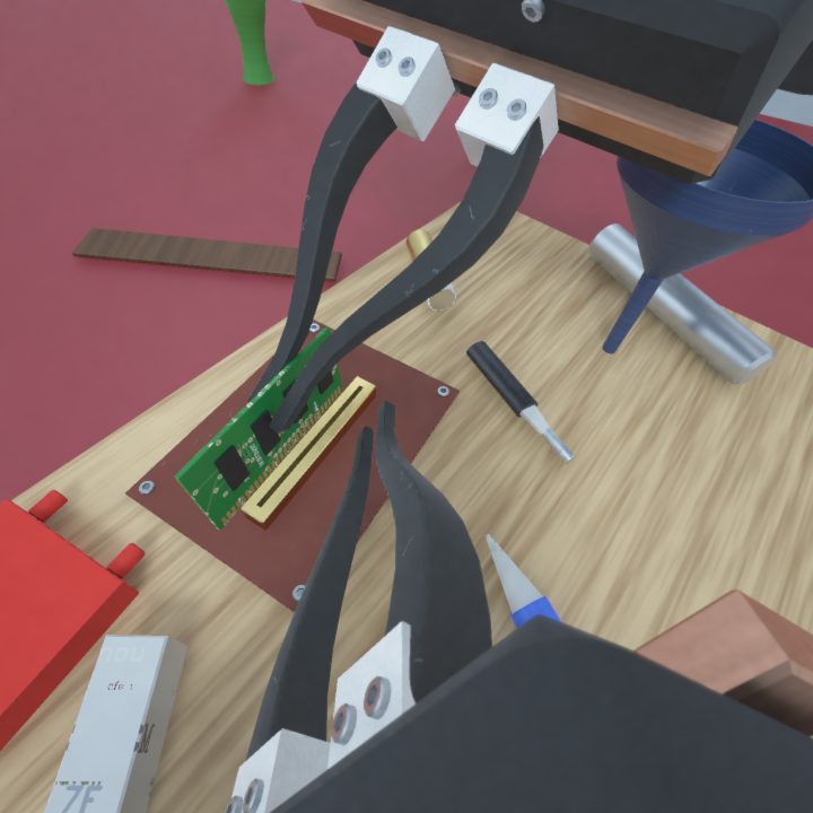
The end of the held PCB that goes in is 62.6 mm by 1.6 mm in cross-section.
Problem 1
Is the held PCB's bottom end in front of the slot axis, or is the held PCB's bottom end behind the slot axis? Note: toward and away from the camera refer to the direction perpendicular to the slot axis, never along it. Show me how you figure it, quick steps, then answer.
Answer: Bottom at [286, 452], slot at [314, 440]
Gap along the axis ≈ 15.6 mm
Pushed straight in, it lands at [292, 474]
Its miss has a component of 28.1 px toward the viewer
Scale that way ≈ 2.33 px/mm
Offset = 28.1 / 2.33 = 12.1 mm
Answer: in front
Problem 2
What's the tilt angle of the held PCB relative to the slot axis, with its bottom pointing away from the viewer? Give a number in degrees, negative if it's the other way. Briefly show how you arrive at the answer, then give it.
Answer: Bottom at [286, 452]
30 mm back along its center line: [261, 393]
If it were straight, that would be at [271, 396]
The difference has a component of 6.0 px away from the viewer
At about 2.78 px/mm, that's 6.0 / 2.78 = 2.2 mm
Its tail end leans asin(2.2 / 30) = 4° that way, so its bottom points toward the viewer
Answer: -4
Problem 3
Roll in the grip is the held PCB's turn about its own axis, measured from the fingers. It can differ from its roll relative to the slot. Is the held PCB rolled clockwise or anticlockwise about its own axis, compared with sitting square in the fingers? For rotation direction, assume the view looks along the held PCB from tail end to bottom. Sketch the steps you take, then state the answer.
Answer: Across its bottom, its midline runs from [221, 526] to [339, 391]
Square in the fingers, that would run from [209, 516] to [351, 398]
So it's rolled about 10° anticlockwise
Answer: anticlockwise
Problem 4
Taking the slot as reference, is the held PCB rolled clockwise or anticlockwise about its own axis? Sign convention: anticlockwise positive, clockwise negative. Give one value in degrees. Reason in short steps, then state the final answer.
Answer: Across its bottom, its midline runs from [221, 526] to [339, 391]
Matched to the slot, that would run from [221, 526] to [339, 391]
So it's rolled about 0°
Answer: 0
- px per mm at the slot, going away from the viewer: 2.2
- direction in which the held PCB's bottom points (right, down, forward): [0.04, 0.62, 0.78]
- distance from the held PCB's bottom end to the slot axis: 15.9 mm
